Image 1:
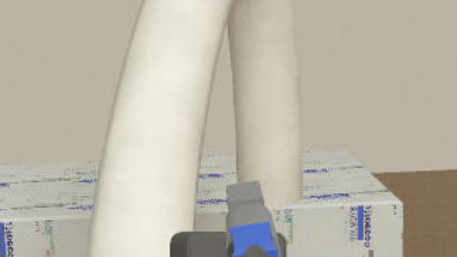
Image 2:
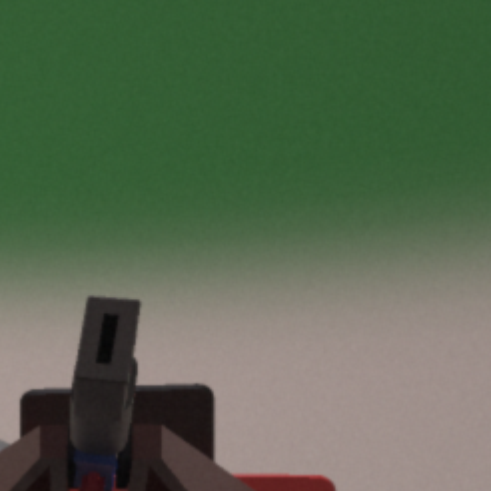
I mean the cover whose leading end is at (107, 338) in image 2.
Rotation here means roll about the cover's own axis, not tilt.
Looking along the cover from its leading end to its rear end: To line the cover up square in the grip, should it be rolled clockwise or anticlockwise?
anticlockwise
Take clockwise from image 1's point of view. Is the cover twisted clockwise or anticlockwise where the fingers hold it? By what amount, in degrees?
8° anticlockwise
